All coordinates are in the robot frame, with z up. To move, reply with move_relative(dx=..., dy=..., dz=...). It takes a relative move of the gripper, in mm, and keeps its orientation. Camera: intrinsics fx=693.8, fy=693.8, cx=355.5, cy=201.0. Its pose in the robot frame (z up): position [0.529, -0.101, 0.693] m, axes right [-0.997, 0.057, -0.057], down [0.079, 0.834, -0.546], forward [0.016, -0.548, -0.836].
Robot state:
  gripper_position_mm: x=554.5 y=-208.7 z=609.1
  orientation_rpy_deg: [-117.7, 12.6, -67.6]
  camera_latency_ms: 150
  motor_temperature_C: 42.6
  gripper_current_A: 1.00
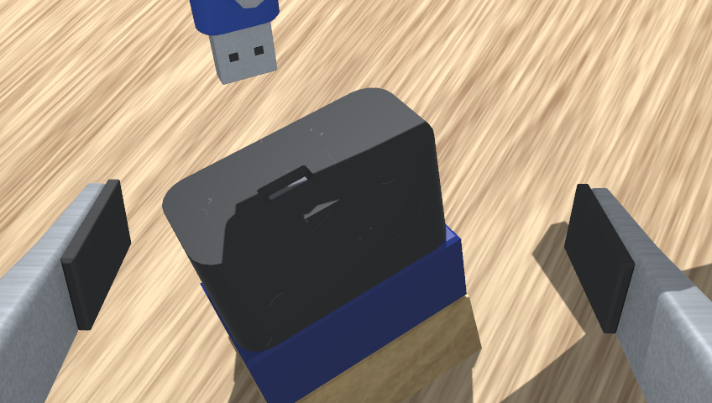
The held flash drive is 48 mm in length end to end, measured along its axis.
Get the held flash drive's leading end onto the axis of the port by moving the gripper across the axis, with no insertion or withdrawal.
move_relative(dx=-1.9, dy=7.6, dz=1.7)
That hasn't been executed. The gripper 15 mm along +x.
move_relative(dx=15.0, dy=0.0, dz=0.0)
